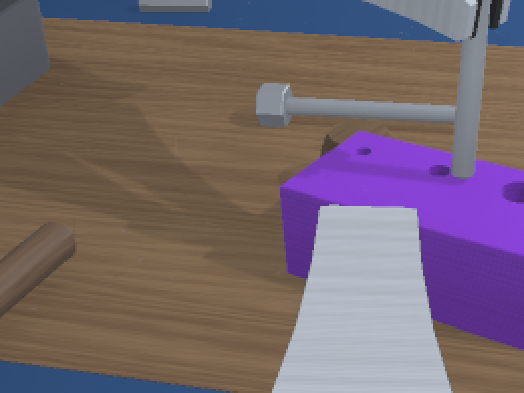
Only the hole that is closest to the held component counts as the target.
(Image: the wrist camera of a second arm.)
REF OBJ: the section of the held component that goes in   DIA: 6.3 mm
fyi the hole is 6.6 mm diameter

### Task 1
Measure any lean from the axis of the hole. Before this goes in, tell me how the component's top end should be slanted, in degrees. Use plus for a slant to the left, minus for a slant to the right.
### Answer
+5°
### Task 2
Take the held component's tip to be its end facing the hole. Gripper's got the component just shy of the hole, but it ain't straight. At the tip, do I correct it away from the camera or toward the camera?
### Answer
Toward
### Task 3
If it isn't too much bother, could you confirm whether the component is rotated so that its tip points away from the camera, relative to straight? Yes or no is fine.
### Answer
Yes
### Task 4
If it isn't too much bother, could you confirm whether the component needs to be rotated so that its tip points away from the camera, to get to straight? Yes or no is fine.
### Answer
No
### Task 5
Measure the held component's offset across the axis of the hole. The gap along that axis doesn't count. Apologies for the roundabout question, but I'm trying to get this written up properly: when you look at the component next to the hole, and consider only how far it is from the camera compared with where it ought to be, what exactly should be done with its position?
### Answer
Move it farther from the camera
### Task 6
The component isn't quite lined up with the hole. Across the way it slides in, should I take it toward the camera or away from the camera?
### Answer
away
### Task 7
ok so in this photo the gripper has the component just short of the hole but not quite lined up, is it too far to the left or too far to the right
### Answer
too far to the right
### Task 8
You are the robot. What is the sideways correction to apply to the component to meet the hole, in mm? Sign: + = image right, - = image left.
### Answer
-6 mm
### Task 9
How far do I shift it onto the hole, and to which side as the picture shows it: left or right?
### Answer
6 mm to the left
